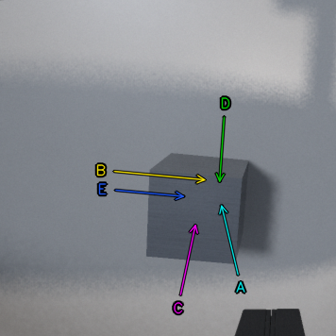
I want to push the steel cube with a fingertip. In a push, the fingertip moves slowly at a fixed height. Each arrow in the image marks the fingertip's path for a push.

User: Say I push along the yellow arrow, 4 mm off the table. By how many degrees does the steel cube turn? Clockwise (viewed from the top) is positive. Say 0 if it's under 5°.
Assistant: 48
